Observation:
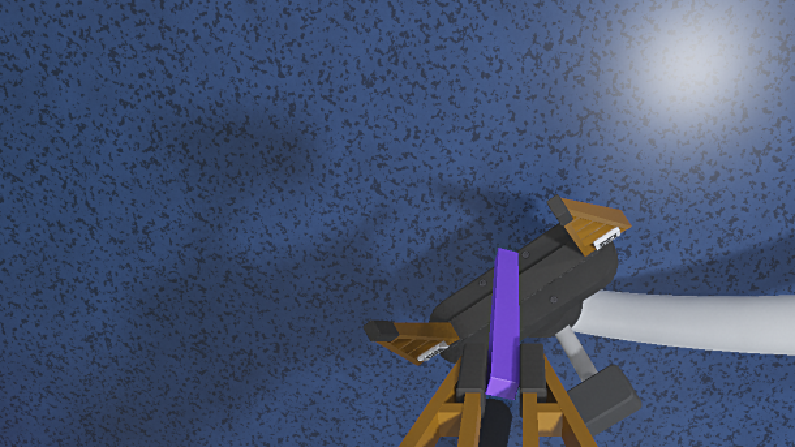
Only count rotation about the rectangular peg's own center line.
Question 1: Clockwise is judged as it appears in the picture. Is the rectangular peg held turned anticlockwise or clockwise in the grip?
Clockwise
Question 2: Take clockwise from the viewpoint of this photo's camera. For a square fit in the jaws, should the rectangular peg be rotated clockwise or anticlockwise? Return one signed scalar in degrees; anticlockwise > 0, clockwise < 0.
16
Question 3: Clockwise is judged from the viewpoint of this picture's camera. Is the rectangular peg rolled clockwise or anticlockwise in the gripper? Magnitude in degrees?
16° clockwise
